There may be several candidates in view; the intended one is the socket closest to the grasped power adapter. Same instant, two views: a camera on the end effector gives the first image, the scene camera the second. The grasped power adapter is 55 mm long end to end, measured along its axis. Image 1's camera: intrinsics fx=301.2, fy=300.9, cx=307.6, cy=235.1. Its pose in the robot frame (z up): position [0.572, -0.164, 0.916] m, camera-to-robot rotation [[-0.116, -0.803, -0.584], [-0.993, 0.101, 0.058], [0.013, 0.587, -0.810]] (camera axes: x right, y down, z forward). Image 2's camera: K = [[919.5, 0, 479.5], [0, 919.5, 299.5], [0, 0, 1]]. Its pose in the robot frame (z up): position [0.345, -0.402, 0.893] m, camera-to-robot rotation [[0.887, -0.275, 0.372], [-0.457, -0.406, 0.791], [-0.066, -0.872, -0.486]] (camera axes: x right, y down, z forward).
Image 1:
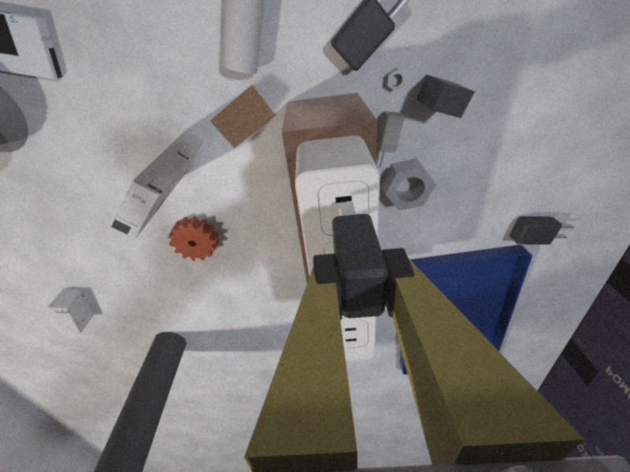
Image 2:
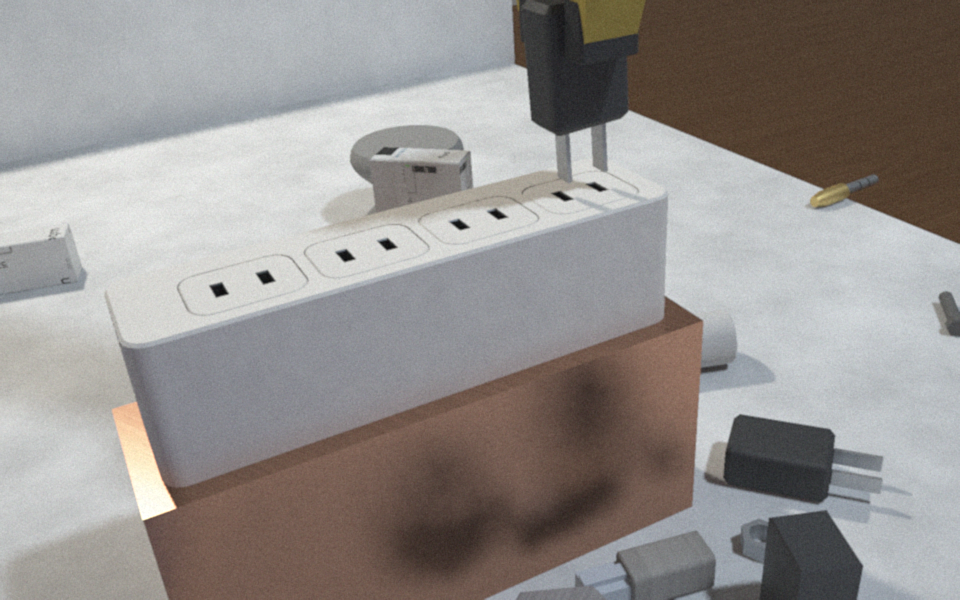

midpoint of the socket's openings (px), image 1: [344, 209]
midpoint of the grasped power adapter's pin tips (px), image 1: [346, 214]
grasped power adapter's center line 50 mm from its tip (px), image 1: [362, 289]
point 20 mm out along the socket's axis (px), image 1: [348, 231]
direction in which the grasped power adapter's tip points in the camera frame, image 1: [-0.02, -0.63, 0.78]
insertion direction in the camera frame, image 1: [-0.01, -0.59, 0.81]
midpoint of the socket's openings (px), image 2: [579, 191]
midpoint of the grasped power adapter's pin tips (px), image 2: [582, 175]
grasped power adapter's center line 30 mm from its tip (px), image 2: [577, 80]
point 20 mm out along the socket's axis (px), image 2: [578, 129]
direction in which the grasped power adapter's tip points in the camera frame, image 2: [0.11, 0.86, 0.50]
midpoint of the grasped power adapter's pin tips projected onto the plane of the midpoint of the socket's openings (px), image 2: [583, 191]
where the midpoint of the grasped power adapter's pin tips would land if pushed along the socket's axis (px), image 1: [345, 208]
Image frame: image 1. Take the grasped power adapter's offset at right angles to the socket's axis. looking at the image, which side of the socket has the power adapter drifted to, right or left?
right
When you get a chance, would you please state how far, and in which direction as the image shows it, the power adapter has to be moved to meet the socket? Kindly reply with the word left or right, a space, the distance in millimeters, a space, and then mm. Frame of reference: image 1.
left 0.8 mm
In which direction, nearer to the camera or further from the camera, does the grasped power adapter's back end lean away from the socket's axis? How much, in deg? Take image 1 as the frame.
further, 3°
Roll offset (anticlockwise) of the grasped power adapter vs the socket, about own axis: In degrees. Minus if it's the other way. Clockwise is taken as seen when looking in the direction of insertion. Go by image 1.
-1
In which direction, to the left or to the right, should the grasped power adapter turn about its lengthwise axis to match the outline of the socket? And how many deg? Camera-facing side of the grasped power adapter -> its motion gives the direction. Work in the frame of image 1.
left, 1°
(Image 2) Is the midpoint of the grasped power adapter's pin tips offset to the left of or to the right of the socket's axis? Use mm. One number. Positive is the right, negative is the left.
1.0
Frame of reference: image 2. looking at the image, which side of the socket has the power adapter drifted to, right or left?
right
